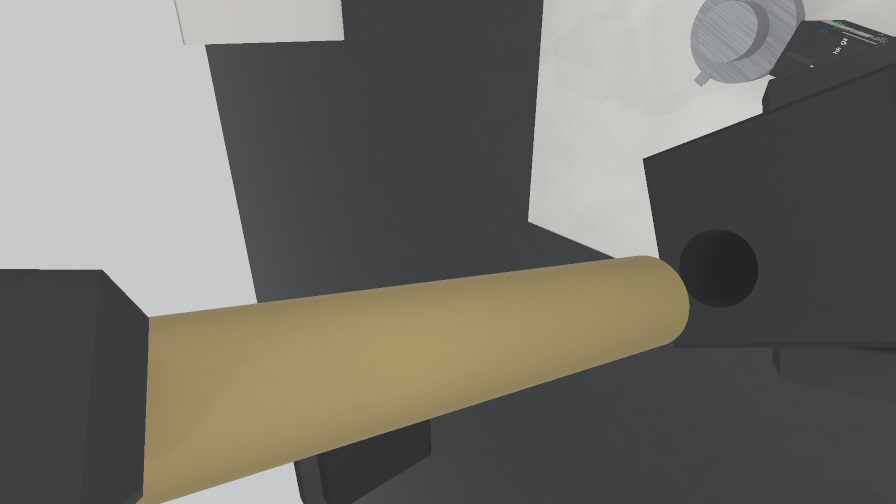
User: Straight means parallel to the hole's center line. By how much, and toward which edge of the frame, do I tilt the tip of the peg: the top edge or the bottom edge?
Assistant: 4° toward the bottom edge
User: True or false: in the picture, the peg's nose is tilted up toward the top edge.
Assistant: True
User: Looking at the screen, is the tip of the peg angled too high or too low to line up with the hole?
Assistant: Too high
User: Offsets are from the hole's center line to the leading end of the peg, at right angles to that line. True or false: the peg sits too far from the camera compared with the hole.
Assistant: False
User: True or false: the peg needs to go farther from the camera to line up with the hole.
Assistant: True
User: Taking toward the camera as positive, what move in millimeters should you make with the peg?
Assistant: -1.6 mm
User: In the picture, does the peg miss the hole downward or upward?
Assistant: It misses downward in the picture.
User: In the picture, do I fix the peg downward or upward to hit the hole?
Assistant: Fix it upward in the picture.
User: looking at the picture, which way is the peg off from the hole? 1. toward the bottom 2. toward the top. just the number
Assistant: 1
